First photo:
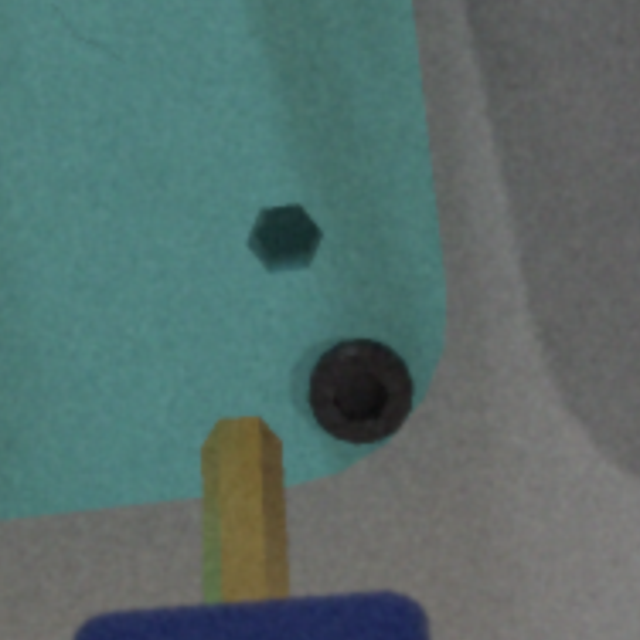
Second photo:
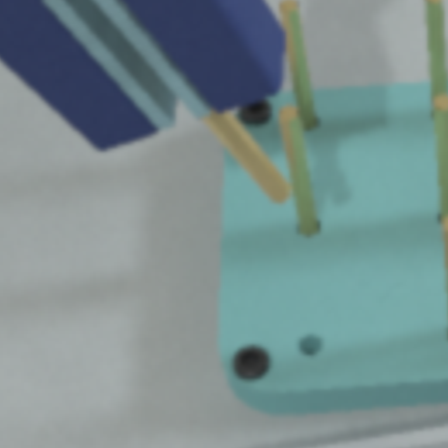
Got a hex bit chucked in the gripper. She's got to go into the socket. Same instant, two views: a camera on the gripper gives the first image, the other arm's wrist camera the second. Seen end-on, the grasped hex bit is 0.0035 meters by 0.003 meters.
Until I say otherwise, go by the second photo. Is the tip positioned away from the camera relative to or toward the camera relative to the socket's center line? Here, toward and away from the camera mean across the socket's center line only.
away
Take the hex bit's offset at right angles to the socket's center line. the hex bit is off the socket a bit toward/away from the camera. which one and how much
away, 1 mm
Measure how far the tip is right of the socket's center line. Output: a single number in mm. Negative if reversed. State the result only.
0
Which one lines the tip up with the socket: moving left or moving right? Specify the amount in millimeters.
0 mm
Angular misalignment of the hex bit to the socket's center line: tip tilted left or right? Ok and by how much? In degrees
21 degrees right
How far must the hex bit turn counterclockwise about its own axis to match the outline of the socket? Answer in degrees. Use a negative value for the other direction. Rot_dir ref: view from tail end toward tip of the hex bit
3
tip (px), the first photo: (241, 441)
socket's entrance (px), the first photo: (284, 239)
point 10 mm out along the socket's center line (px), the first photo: (281, 286)
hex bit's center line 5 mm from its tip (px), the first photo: (244, 517)
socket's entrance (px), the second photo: (310, 344)
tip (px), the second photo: (283, 195)
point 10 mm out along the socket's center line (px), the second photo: (303, 307)
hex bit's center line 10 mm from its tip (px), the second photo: (247, 152)
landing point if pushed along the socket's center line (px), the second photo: (311, 337)
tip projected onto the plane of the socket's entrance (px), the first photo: (260, 240)
